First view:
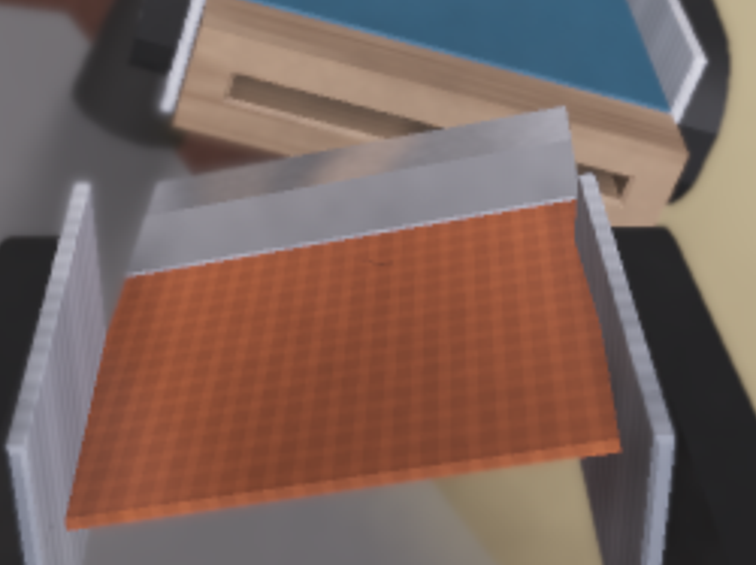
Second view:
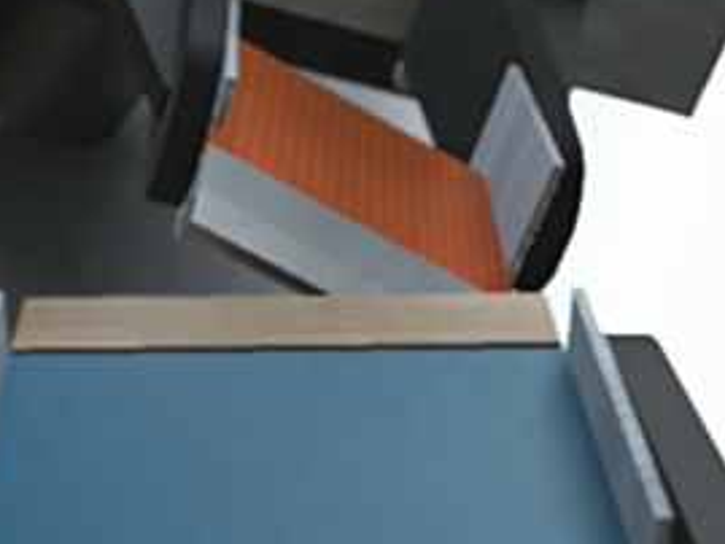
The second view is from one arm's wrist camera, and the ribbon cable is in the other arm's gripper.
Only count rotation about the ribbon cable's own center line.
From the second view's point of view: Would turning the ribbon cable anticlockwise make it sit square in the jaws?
Yes
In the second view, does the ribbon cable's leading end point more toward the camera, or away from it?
Toward
